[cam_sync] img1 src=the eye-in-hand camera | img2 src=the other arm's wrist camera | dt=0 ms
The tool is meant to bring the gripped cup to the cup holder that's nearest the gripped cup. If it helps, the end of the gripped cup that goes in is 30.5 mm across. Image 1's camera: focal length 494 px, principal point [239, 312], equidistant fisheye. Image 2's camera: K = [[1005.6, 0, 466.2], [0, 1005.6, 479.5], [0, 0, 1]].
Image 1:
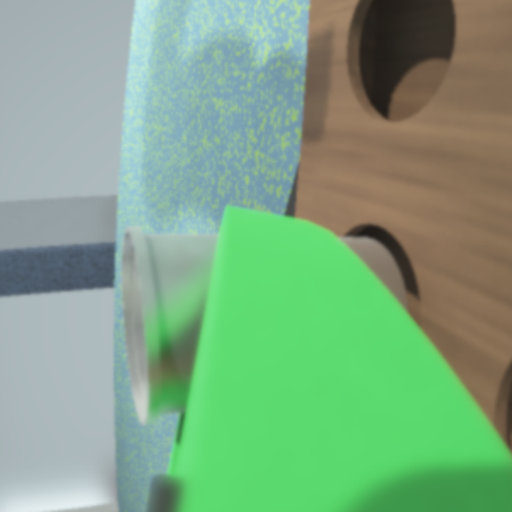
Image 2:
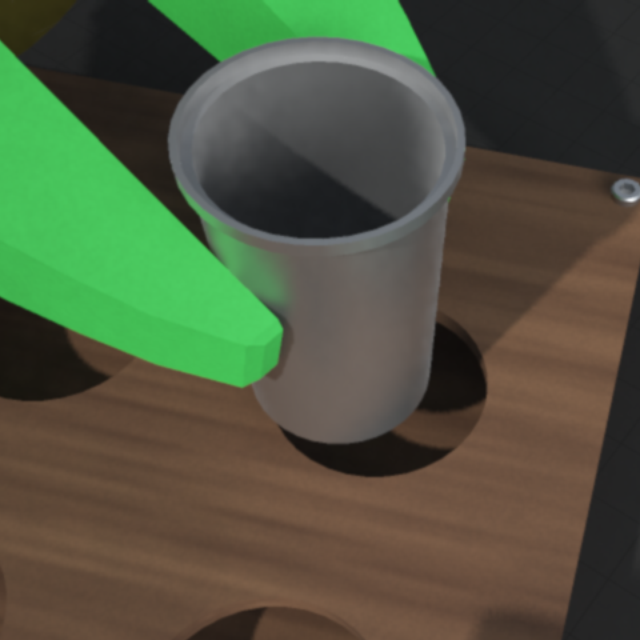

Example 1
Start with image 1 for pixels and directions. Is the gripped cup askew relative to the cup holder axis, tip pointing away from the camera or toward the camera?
toward
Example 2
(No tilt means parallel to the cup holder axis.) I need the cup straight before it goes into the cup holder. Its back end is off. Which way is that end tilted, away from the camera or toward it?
Away from the camera.
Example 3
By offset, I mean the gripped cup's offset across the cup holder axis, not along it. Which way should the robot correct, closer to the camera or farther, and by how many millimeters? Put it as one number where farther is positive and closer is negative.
+6 mm
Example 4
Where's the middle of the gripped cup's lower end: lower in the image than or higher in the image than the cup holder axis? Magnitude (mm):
lower, 1 mm
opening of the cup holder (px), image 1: [367, 304]
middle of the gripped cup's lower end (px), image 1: [365, 307]
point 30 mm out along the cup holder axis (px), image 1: [251, 315]
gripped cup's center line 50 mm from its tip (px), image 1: [137, 326]
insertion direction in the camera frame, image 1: [0.93, -0.08, 0.35]
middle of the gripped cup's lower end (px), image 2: [340, 367]
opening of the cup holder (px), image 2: [378, 382]
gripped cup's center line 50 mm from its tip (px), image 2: [319, 139]
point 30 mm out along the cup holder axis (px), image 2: [366, 267]
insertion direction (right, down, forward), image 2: [-0.01, 0.49, 0.87]
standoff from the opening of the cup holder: 5 mm
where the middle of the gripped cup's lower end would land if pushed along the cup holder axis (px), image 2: [343, 384]
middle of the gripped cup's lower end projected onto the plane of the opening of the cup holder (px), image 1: [383, 305]
